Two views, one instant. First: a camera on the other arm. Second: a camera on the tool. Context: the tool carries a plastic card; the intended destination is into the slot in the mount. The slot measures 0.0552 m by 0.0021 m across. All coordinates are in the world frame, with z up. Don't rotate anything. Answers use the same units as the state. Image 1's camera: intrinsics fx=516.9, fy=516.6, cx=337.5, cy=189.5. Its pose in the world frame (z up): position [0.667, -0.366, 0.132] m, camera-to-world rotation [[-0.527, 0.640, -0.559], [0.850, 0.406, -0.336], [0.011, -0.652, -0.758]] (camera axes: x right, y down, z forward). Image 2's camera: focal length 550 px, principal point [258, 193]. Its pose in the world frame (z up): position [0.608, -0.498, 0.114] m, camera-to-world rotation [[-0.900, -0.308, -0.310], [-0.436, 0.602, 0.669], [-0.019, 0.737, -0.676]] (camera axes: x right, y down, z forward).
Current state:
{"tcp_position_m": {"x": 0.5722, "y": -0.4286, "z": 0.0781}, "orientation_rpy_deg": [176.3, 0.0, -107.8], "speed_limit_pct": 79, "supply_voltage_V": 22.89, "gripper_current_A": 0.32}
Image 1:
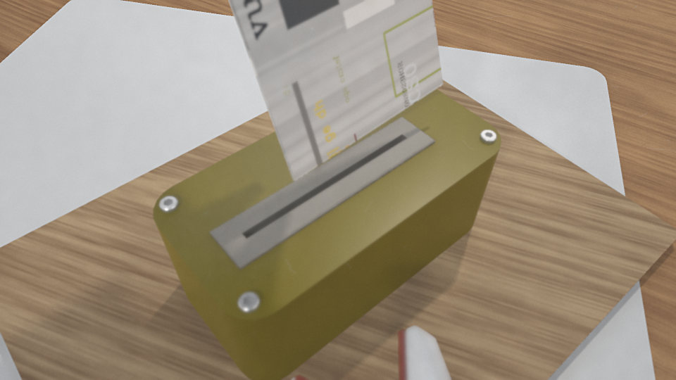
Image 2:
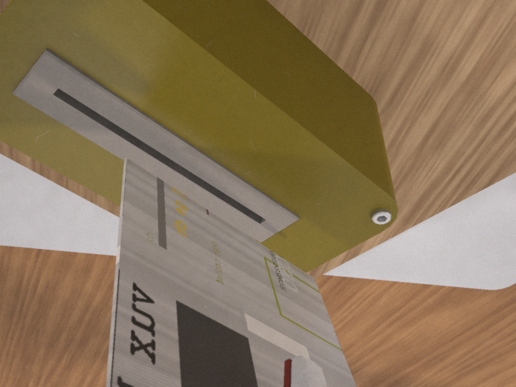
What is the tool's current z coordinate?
0.0781
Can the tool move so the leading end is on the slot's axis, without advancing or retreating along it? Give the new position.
{"x": 0.5878, "y": -0.4321, "z": 0.0781}
